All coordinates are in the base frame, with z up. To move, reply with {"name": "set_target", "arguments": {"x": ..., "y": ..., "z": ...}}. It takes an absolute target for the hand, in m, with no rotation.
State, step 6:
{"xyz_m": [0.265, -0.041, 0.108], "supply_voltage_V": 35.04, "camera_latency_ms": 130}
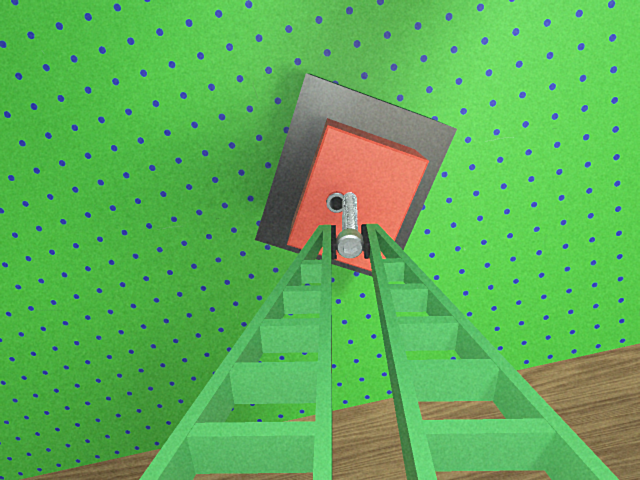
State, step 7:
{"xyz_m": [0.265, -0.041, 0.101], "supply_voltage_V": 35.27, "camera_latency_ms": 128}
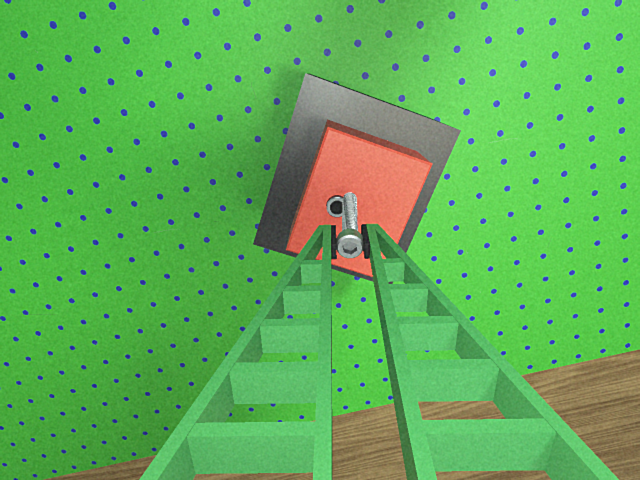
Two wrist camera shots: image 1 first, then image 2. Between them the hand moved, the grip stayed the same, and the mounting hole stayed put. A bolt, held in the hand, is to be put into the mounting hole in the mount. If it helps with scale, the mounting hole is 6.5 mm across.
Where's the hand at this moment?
[0.265, -0.041, 0.101]

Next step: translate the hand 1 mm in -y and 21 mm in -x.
{"name": "set_target", "arguments": {"x": 0.244, "y": -0.042, "z": 0.101}}
